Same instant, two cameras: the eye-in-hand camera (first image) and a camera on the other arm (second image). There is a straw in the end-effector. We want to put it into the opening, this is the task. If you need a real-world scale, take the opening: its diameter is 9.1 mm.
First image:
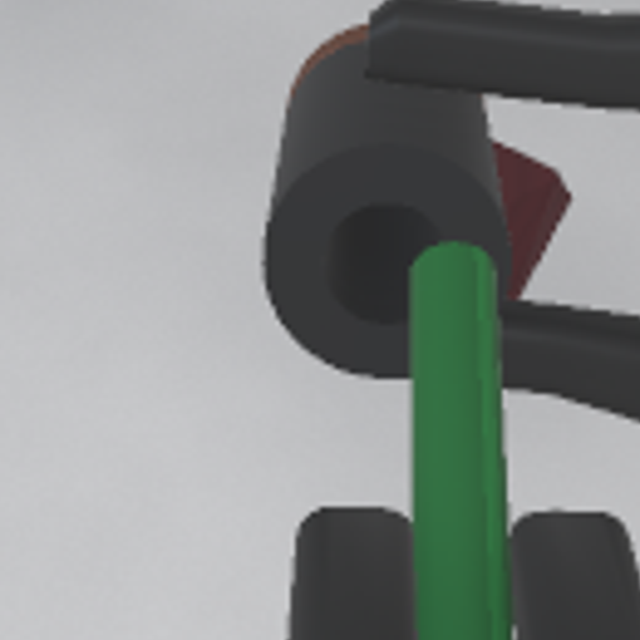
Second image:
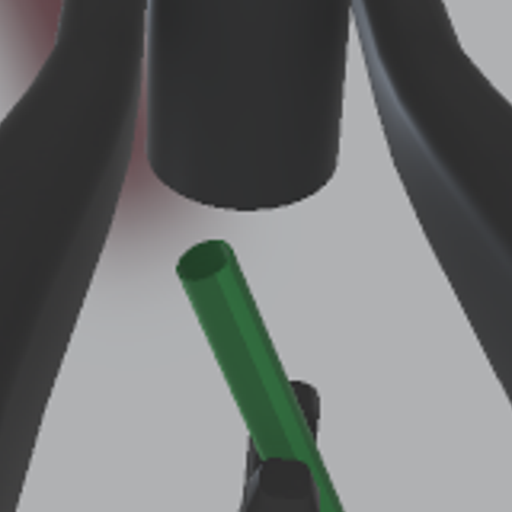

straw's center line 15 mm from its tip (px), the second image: (256, 377)
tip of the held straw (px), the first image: (453, 275)
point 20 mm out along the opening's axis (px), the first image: (387, 377)
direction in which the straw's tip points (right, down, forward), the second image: [-0.33, -0.86, -0.38]
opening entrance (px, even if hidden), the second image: (242, 149)
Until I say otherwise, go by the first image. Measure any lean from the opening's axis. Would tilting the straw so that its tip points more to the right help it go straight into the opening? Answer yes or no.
no
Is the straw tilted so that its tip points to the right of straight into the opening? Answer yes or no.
yes
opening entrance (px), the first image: (387, 264)
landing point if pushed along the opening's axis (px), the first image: (448, 226)
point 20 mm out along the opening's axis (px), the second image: (234, 315)
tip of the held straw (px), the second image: (204, 260)
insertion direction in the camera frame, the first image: [-0.01, -0.43, 0.90]
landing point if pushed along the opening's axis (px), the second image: (207, 175)
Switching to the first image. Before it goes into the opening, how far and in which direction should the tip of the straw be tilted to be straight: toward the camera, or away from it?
20.9° away from the camera
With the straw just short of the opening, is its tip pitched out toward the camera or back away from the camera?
Out toward the camera
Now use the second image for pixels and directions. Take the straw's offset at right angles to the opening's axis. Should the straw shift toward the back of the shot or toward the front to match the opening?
Toward the back
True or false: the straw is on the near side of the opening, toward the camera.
True
